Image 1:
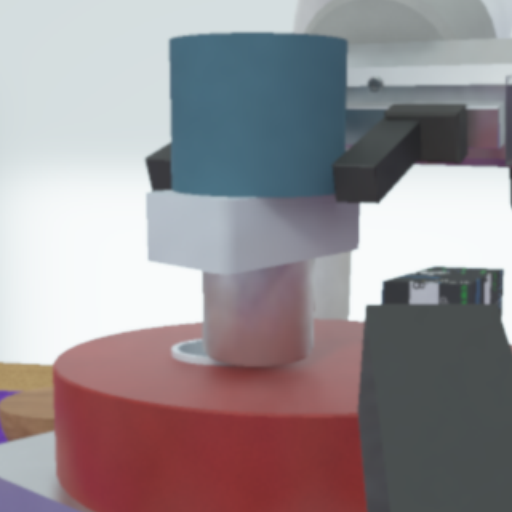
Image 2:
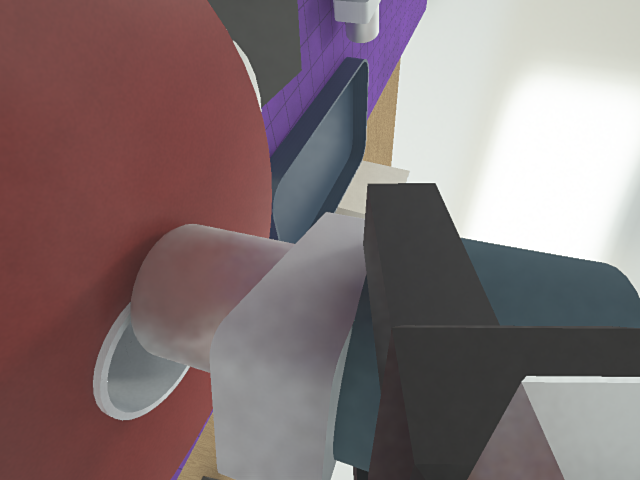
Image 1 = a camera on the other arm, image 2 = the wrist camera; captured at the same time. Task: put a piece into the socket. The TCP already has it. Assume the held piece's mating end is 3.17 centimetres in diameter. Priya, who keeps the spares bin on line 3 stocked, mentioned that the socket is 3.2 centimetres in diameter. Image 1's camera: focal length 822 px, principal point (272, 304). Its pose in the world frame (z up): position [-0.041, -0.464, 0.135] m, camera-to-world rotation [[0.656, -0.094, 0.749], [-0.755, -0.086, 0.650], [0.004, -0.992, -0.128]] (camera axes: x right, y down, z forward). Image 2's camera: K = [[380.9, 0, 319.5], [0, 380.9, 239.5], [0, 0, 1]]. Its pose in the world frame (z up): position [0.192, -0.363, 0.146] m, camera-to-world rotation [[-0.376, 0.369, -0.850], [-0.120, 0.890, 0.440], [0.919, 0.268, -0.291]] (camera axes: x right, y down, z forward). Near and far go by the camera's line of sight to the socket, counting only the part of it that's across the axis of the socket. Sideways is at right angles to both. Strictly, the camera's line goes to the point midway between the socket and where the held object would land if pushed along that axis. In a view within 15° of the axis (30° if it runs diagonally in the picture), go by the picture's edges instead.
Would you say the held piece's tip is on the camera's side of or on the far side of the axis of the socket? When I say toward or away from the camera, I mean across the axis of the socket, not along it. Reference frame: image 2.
Camera's side

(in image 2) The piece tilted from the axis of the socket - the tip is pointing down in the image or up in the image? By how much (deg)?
5.3° down

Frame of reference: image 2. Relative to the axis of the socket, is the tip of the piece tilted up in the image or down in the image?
Down

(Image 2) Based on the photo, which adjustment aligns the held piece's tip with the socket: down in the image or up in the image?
Down

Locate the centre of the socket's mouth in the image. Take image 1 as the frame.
(230, 347)

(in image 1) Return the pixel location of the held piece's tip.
(258, 351)

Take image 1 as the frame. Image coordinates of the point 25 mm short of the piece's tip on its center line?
(258, 265)

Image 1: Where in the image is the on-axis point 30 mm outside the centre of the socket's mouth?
(230, 248)

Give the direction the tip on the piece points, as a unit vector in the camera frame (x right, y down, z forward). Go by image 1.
[-0.01, 0.98, 0.22]

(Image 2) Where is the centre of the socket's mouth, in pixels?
(162, 346)

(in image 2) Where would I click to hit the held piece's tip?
(177, 287)

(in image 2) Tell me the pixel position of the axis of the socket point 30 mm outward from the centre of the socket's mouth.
(268, 393)

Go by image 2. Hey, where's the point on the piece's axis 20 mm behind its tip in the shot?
(253, 306)

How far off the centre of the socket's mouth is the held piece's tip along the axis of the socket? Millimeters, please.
1 mm

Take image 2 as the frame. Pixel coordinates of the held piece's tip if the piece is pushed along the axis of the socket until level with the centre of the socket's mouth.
(172, 285)

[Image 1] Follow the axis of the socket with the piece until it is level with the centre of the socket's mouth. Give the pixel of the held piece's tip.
(258, 356)

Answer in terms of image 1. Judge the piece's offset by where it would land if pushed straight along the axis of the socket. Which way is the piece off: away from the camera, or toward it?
toward

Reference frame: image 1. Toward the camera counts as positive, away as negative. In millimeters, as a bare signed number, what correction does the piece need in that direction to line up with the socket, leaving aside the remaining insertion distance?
-14
